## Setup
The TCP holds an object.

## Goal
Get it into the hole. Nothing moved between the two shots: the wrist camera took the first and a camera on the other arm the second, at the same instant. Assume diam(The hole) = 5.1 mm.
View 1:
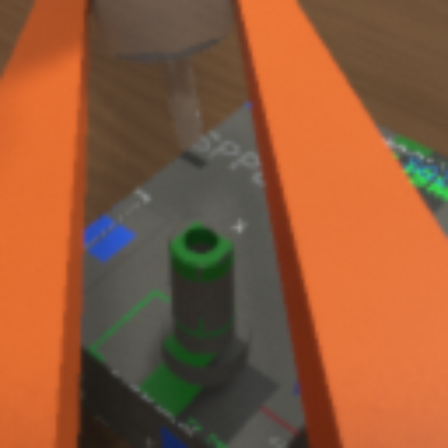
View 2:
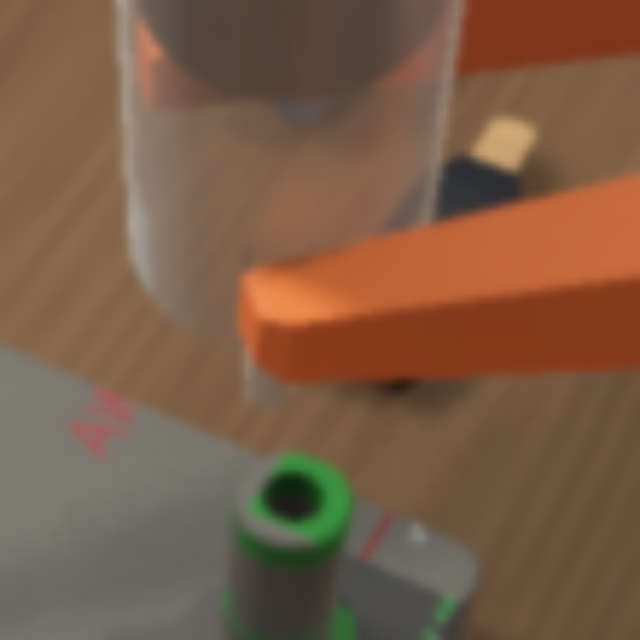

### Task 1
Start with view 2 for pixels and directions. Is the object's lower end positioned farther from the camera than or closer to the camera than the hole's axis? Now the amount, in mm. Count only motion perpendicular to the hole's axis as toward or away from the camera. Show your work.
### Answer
View 2: leading end at [271, 387], hole at [293, 496]
View 1: leading end at [191, 144], hole at [200, 240]
Let g be the gap along the axis, d the offset away from view 2's camera, and s the offset to the right in view 2
s ≈ -2.7 mm
In view 2 it looks 7.5 mm out along the axis: 0.63 g + 0.77 d + 0.01 s = 7.5
In view 1 it looks 12.6 mm out along the axis: 0.73 g - 0.24 d - 0.64 s = 12.6
Solving: g = 14.3 mm, d = -1.9 mm
Answer: 1.9 mm closer
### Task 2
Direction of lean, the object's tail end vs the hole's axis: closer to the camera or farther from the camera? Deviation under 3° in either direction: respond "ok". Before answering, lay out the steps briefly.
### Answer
If it were straight, the object would be seen about 42° from end-on
It's seen about 33° from end-on
Its tail end leans 42 - 33 = 9° closer to the camera, so its leading end points farther from the camera
Answer: closer
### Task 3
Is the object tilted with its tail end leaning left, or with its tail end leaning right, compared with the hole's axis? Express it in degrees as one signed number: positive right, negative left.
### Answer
-2
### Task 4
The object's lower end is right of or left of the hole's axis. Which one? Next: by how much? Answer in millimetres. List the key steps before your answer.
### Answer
Leading end at [271, 387], hole at [293, 496]
Gap along the axis ≈ 14.3 mm
Pushed straight in, it lands at [256, 511]
Its miss has a component of 34.7 px left
Scale that way ≈ 12.99 px/mm
Offset = 34.7 / 12.99 = 2.7 mm
Answer: 2.7 mm left
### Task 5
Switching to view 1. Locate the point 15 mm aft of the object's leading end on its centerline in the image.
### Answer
[172, 50]
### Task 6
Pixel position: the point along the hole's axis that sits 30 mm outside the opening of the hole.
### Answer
[193, 63]
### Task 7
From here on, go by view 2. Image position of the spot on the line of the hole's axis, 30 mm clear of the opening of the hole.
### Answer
[333, 213]
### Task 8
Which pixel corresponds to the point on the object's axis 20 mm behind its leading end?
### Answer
[279, 217]
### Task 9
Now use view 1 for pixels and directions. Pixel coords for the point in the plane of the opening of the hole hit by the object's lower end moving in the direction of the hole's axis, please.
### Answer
[194, 224]
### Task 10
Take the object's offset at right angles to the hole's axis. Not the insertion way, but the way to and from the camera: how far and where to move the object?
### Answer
3.2 mm closer to the camera
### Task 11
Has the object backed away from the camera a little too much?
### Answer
Yes
